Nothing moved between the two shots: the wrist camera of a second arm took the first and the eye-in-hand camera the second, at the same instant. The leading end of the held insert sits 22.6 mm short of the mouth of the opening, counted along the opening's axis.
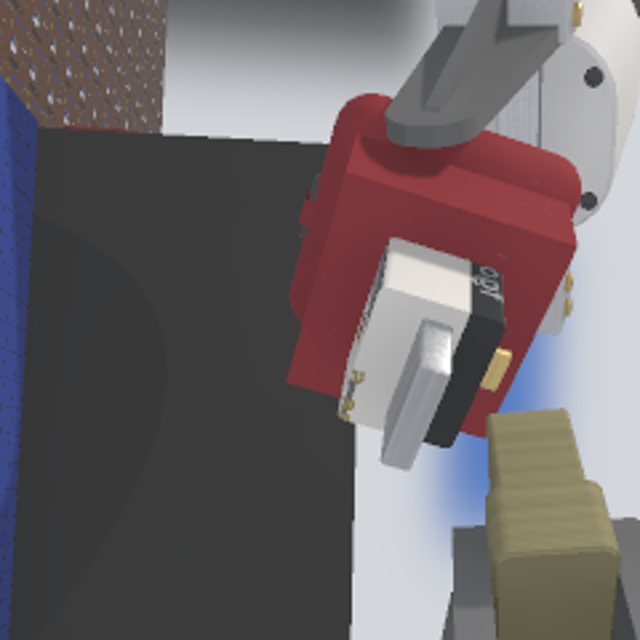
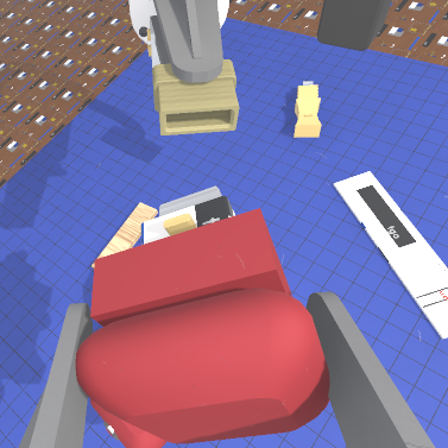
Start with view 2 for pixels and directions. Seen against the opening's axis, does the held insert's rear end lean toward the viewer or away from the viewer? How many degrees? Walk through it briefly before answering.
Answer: If it were straight, the held insert would be seen about 50° from end-on
It's seen about 46° from end-on
Its rear end leans 50 - 46 = 4° toward the viewer, so its tip points away from the viewer
Final answer: 4° toward
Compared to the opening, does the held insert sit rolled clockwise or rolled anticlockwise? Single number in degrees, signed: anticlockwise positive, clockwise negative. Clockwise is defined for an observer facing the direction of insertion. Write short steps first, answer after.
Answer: Across its tip, its midline runs from [162, 209] to [218, 190]
Matched to the opening, that would run from [160, 201] to [219, 198]
So it's rolled about 22° anticlockwise
Final answer: 22
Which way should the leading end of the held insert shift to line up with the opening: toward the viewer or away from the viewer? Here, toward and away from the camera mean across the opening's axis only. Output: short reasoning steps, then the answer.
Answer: View 2: tip at [189, 200], opening at [198, 121]
View 1: tip at [414, 421], opening at [527, 488]
Let g be the gap along the axis, d the offset away from view 2's camera, and s the offset to the right in view 2
s ≈ -6.9 mm
In view 2 it looks 25.5 mm out along the axis: 0.64 g + 0.77 d + 0.03 s = 25.5
In view 1 it looks -16.0 mm across the axis (right is positive): -0.96 d + 0.27 s = -16.0
Solving: g = 22.4 mm, d = 14.7 mm
Final answer: Toward
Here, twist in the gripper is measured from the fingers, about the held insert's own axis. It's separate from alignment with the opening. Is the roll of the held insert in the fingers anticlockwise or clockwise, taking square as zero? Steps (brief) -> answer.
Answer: Across its tip, its midline runs from [162, 209] to [218, 190]
Square in the fingers, that would run from [160, 201] to [219, 198]
So it's rolled about 22° anticlockwise
Final answer: Anticlockwise
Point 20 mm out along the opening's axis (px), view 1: [511, 400]
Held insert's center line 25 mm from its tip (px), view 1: [421, 338]
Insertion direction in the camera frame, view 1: [0.02, 0.61, -0.79]
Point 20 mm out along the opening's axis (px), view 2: [205, 161]
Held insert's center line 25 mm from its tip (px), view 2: [196, 257]
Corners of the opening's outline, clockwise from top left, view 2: [166, 116], [232, 111], [230, 125], [166, 130]
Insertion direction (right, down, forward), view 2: [-0.03, -0.83, 0.55]
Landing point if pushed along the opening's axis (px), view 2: [184, 155]
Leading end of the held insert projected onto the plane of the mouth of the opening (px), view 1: [417, 521]
